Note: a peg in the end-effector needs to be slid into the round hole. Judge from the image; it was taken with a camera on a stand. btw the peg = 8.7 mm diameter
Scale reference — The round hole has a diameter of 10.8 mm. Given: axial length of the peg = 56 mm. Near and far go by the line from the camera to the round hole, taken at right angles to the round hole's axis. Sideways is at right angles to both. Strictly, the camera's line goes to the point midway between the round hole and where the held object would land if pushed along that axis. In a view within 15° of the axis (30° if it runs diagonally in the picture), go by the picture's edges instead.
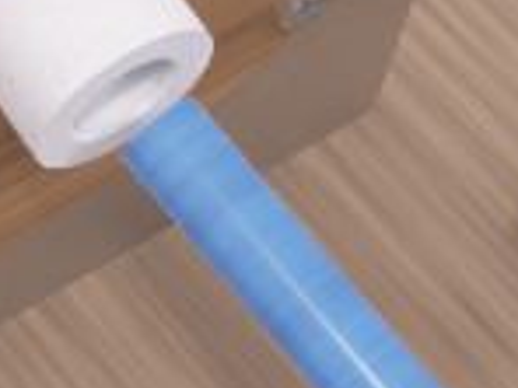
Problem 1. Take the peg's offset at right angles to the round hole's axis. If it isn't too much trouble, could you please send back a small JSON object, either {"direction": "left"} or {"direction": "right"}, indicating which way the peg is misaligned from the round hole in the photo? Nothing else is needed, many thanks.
{"direction": "right"}

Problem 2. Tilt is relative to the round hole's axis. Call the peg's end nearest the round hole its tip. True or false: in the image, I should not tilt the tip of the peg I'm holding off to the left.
True

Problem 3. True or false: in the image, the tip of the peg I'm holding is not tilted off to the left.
False

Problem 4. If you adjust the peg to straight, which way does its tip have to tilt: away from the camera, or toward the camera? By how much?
Away from the camera, 8 degrees
